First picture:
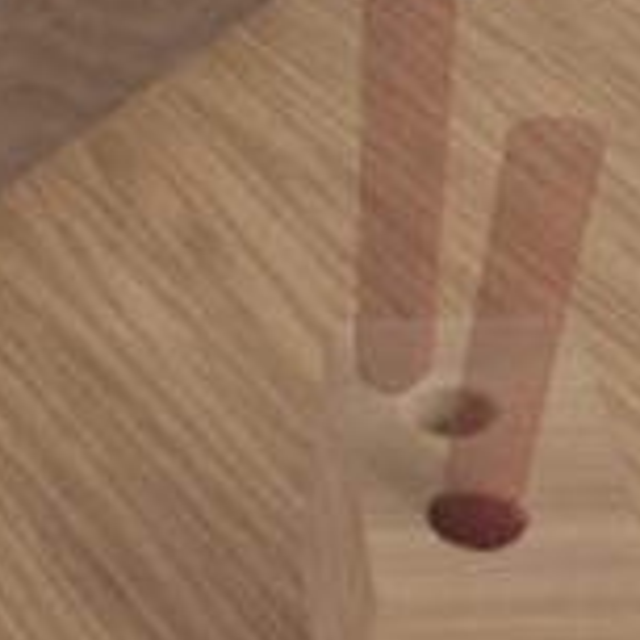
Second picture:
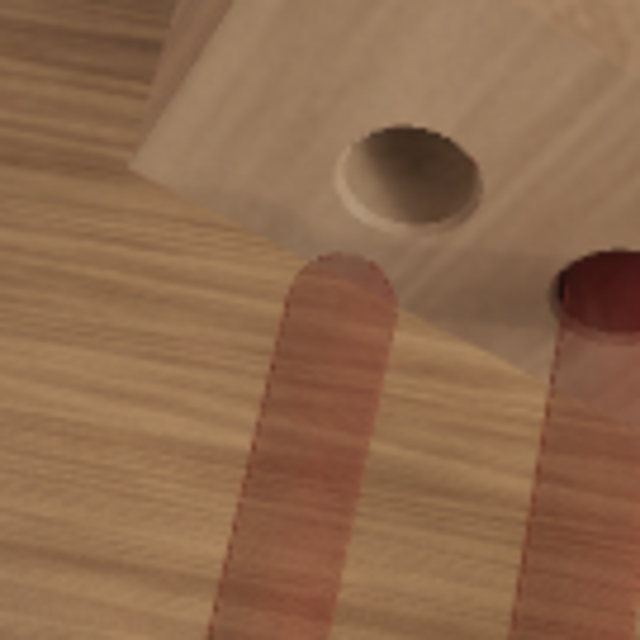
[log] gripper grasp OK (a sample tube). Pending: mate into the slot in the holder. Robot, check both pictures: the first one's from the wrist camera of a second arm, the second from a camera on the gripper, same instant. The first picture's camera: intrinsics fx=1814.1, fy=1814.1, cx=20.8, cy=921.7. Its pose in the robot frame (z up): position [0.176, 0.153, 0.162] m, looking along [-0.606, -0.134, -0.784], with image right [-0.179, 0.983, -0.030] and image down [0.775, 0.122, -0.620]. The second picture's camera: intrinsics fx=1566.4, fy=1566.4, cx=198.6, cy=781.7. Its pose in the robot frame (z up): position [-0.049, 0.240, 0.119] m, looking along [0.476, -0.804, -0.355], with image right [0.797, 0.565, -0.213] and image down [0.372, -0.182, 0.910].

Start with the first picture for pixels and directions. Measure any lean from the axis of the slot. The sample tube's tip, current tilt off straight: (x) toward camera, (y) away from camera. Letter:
y
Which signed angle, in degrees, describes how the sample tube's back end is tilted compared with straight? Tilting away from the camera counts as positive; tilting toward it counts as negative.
-4°
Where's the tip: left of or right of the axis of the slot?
Left
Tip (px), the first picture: [393, 385]
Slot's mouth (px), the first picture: [450, 407]
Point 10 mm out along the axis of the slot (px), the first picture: [464, 328]
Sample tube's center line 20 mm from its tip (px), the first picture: [400, 223]
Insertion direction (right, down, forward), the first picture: [0.03, 0.62, 0.78]
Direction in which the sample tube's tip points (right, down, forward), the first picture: [0.13, 0.58, 0.80]
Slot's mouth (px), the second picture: [408, 183]
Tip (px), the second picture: [351, 264]
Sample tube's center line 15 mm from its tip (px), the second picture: [311, 442]
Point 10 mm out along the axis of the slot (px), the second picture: [384, 295]
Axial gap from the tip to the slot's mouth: 2.9 mm
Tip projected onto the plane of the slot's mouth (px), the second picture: [358, 233]
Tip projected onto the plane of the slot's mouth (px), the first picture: [389, 407]
